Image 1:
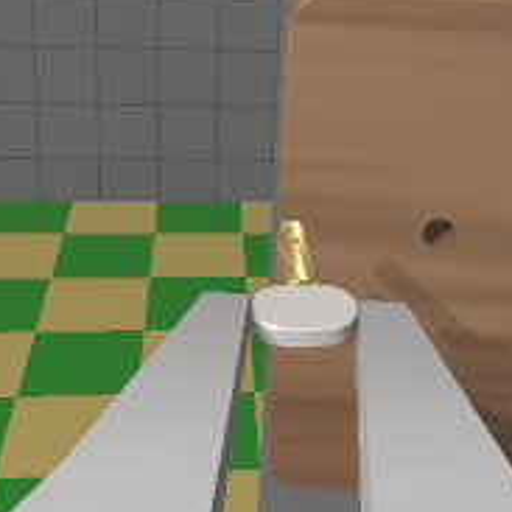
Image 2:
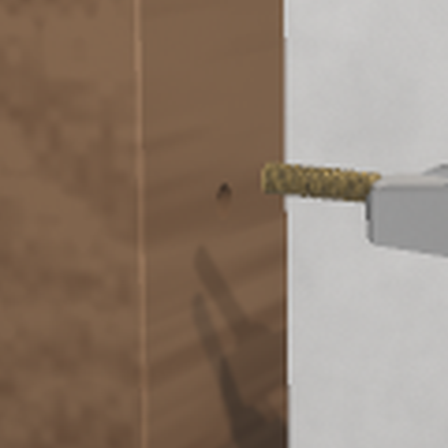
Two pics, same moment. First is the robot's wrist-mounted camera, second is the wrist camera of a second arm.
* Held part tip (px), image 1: (292, 233)
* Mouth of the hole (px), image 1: (439, 233)
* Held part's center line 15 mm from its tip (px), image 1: (301, 297)
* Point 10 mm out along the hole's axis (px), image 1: (448, 265)
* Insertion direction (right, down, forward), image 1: [-0.03, -0.33, 0.94]
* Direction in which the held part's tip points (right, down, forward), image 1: [-0.12, -0.39, 0.91]
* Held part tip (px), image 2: (266, 177)
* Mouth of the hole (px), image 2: (224, 201)
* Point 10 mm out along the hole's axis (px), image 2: (292, 205)
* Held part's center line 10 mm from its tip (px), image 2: (346, 185)
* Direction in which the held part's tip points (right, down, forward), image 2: [-0.94, -0.08, 0.32]
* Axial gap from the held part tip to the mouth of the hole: 15.9 mm
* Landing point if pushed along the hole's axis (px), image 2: (148, 171)
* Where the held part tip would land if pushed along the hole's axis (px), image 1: (293, 183)
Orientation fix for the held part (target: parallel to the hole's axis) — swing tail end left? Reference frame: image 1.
Yes
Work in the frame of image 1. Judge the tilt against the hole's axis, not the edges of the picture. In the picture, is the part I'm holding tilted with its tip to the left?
Yes
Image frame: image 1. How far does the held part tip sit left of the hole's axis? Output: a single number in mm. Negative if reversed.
20.7
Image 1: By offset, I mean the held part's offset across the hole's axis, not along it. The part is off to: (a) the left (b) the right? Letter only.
a
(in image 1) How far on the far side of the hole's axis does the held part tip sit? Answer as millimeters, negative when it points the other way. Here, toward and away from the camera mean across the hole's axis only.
-11.2
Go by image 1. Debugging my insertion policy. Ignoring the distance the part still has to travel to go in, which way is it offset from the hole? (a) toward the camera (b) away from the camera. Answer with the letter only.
a
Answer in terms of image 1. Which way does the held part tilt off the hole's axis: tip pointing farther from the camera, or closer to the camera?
Closer
